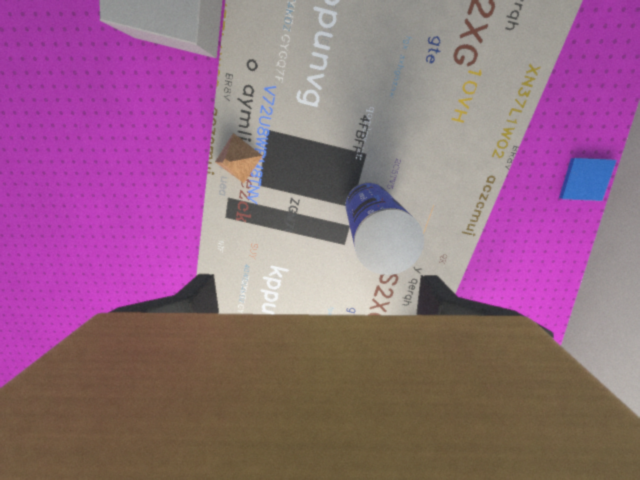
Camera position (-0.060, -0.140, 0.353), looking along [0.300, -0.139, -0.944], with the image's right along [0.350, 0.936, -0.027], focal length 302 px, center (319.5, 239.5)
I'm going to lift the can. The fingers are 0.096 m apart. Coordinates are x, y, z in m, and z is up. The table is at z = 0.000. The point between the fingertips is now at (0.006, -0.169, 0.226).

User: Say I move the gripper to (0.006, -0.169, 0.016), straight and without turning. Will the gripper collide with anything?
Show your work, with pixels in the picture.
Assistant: Path of the gripper's tip: (316, 293) to (323, 201)
Height above the table: 0.226 m to 0.016 m
After 0.093 m, a finger hits the can at (383, 246).
Answer: Yes
